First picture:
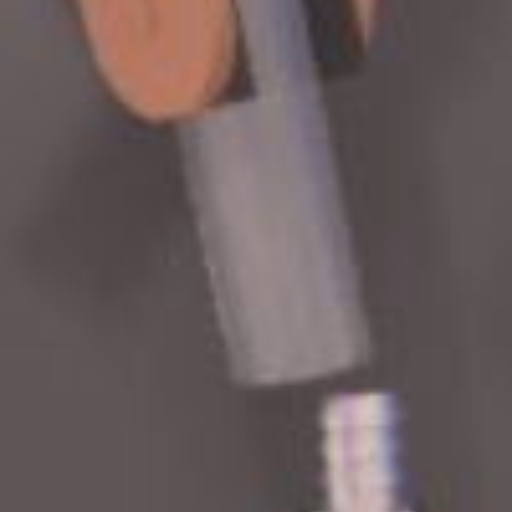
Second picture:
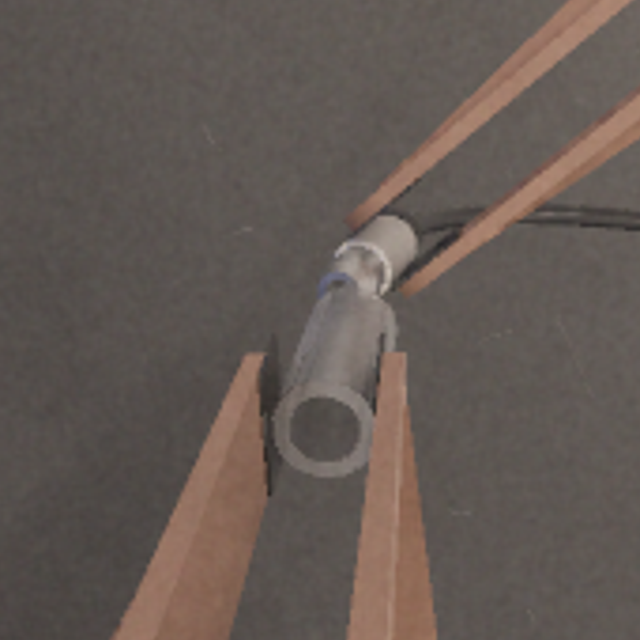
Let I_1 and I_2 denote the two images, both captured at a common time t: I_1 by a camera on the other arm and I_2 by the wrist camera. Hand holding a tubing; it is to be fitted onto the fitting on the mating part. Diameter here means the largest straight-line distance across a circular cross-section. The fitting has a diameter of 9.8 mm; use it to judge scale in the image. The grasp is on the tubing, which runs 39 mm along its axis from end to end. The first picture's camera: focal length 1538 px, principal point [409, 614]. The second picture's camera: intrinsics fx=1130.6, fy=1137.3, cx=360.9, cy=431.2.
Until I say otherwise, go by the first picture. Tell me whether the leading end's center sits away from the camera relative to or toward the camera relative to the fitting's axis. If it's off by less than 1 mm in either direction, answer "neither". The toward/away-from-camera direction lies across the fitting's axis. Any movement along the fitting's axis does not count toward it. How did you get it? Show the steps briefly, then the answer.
The first picture: leading end at [304, 370], fitting at [359, 393]
The second picture: leading end at [353, 327], fitting at [338, 293]
Let g be the gap along the axis, d the offset away from the first picture's camera, and s the offset to the right in the first picture
s ≈ -5.8 mm
In the first picture it looks 2.7 mm out along the axis: 1.0 g + 0.07 d = 2.7
In the second picture it looks 2.3 mm out along the axis: 0.41 g + 0.91 d + 0.02 s = 2.3
Solving: g = 2.6 mm, d = 1.5 mm
Answer: Away

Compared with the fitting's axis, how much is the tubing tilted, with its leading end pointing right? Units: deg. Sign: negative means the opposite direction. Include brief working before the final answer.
Leading end at [304, 370]
20 mm back along its center line: [263, 179]
If it were straight, that would be at [294, 176]
The difference has a component of 30.6 px left
At about 9.67 px/mm, that's 30.6 / 9.67 = 3.2 mm
Its rear end leans asin(3.2 / 20) = 9° that way, so its leading end points right
Answer: 9

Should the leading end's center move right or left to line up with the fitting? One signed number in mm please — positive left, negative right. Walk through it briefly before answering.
Leading end at [304, 370], fitting at [359, 393]
Gap along the axis ≈ 2.6 mm
Pushed straight on, it lands at [305, 394]
Its miss has a component of 54.2 px left
Scale that way ≈ 9.35 px/mm
Offset = 54.2 / 9.35 = 5.8 mm
Answer: -5.8

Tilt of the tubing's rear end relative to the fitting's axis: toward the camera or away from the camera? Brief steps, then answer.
If it were straight, the tubing would be seen about 87° from end-on
It's seen about 82° from end-on
Its rear end leans 87 - 82 = 5° toward the camera, so its leading end points away from the camera
Answer: Toward
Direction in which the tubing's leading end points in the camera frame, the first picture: [0.19, 0.93, 0.31]
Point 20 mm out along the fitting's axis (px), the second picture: [300, 331]
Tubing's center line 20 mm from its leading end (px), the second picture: [339, 375]
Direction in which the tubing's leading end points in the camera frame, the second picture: [0.10, -0.44, 0.89]
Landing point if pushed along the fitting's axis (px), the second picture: [357, 323]
